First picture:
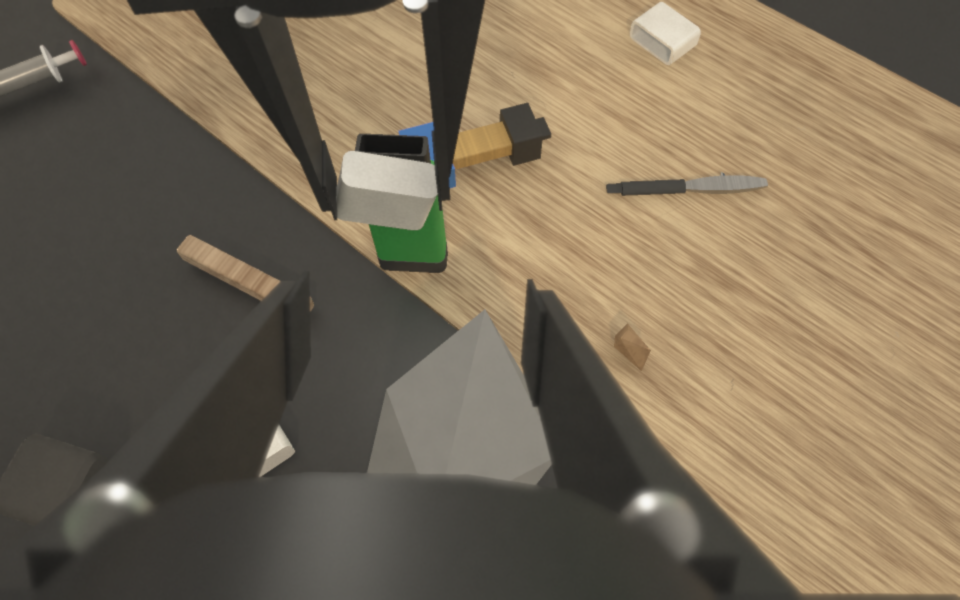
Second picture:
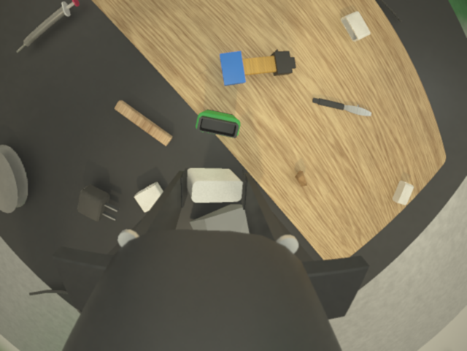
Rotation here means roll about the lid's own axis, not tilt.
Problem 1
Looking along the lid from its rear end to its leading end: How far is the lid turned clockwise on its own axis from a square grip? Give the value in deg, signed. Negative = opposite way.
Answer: 5
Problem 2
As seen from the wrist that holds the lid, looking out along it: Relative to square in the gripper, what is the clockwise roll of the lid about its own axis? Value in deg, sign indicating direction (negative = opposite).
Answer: 5
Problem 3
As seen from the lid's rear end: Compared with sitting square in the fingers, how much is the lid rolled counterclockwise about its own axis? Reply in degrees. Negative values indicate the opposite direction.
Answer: -5
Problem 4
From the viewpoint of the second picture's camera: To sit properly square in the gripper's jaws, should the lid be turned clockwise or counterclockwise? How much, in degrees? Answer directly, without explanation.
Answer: 5° counterclockwise
